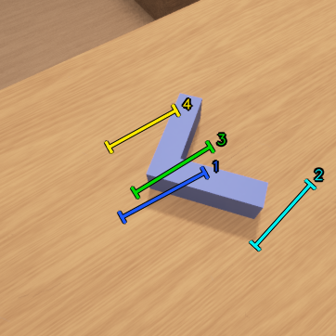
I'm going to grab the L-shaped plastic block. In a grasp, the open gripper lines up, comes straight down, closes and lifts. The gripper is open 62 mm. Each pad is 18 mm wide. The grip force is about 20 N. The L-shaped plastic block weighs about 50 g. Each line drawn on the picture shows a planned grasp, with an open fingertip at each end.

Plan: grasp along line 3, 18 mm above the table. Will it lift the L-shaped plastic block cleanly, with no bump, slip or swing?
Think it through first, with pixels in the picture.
Open fingertips: (135, 192) and (210, 146)
Way in: clear.
The fingers overlap it by 6 mm from their tips.
Width at the pads: 34 mm
Once gripped, the pads press on it about 20° from head-on.
Weight: about 50 g
Center of mass: (194, 162), 18 mm horizontally from the middle of where it's gripped
The pads can hold that.
Answer: Yes.
